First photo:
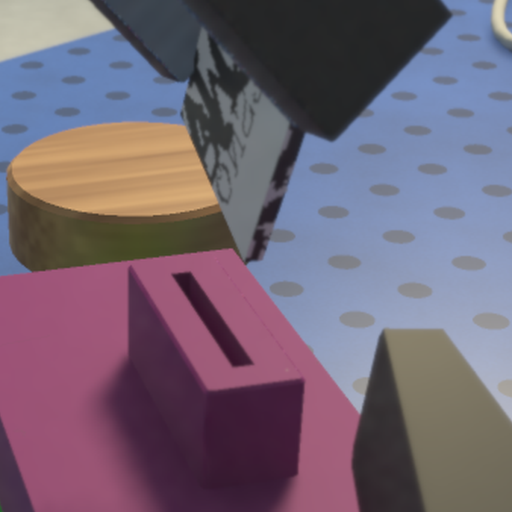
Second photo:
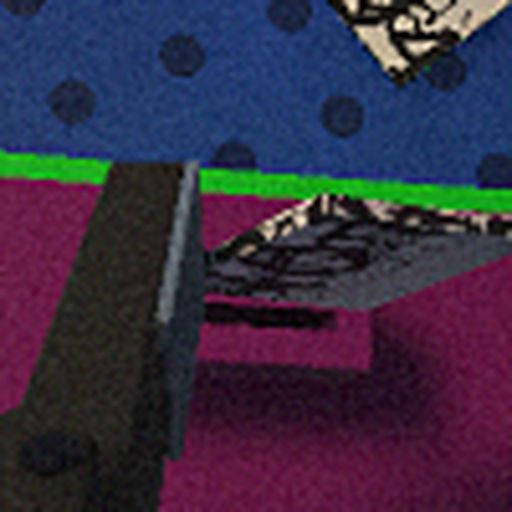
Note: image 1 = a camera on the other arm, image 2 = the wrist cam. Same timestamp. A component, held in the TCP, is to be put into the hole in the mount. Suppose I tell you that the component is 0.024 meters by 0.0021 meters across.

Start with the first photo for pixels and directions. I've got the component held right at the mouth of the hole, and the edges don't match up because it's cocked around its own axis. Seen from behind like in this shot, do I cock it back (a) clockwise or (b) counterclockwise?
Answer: a

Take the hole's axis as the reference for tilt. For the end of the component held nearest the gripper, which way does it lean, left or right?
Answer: right

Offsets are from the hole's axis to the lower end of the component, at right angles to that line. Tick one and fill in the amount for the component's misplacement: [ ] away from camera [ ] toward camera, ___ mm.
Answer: Toward camera, 2 mm

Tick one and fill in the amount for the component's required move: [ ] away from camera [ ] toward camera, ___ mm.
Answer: Away from camera, 2 mm

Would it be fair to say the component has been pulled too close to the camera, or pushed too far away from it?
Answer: pulled

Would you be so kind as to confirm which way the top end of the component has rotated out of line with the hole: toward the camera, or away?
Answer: Toward

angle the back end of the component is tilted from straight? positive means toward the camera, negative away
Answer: +18°
